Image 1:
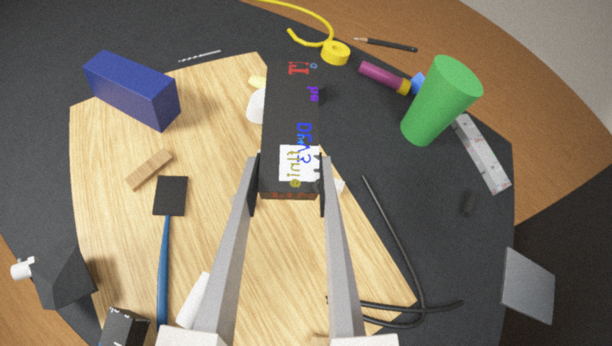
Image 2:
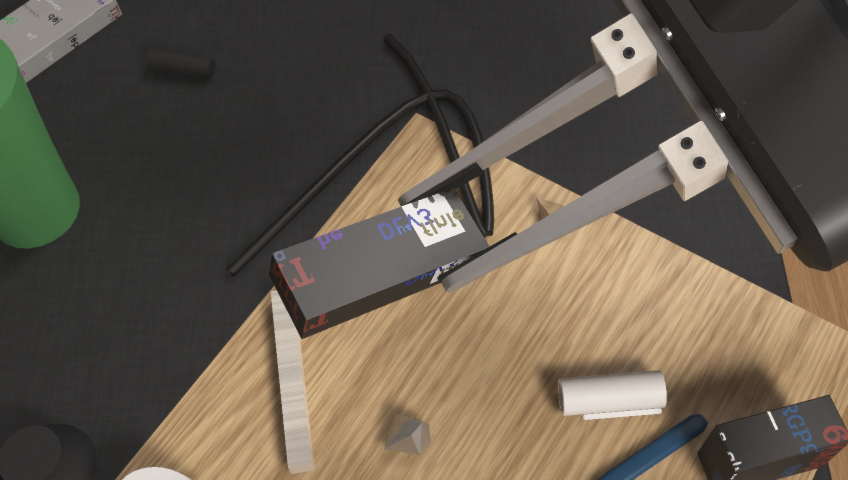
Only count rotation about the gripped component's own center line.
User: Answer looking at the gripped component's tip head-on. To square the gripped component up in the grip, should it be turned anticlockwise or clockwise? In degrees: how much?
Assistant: 5 degrees clockwise
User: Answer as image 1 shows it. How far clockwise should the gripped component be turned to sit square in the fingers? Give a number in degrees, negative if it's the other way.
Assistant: -5
